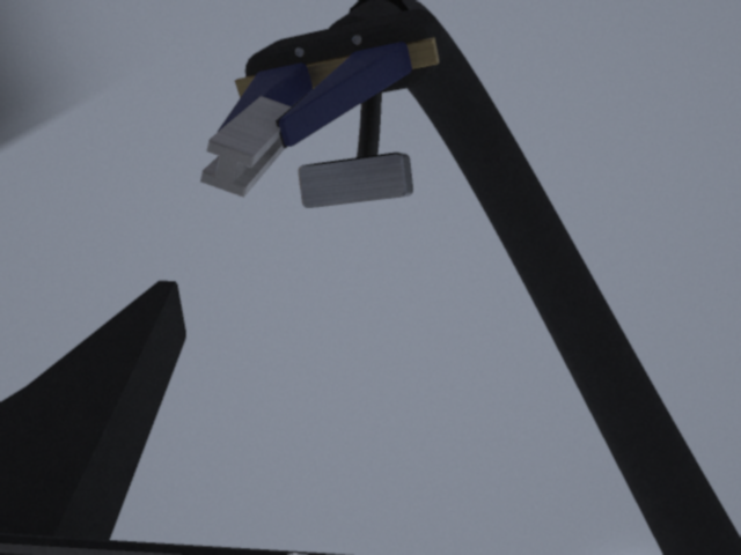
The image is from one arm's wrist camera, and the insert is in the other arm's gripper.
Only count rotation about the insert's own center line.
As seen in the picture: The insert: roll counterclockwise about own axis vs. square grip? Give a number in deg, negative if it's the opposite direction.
-31
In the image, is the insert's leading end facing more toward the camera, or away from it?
toward
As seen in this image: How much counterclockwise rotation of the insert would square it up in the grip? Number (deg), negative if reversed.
31
